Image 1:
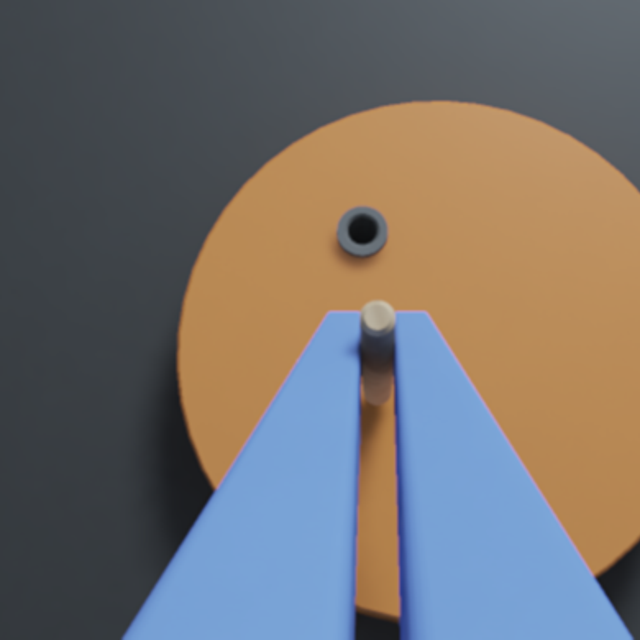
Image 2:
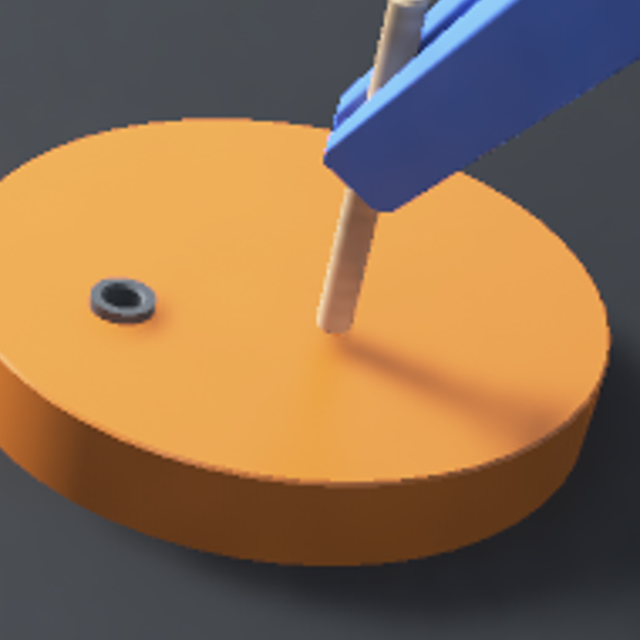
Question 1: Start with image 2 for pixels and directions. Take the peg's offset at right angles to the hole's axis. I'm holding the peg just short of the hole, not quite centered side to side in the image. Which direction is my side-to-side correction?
Leftward.

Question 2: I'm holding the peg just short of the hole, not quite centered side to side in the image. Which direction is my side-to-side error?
Rightward.

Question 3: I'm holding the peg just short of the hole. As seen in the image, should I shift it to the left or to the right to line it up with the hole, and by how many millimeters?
To the left, 26.3 mm
